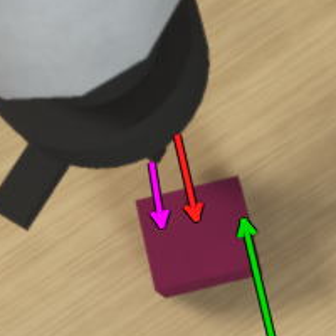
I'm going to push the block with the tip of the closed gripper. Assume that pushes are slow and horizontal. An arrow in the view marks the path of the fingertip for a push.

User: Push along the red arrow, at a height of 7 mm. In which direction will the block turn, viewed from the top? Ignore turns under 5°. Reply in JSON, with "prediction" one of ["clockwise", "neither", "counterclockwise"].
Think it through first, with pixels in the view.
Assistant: The push goes from (177, 136) to (196, 219).
In the view, it goes mostly down.
The center of mass is at (200, 238). Projected to the push's height, it's at (203, 242).
The push's line passes through the center of mass.
Pushing down, through the center of mass, slides it with almost no turn.
Answer: {"prediction": "neither"}
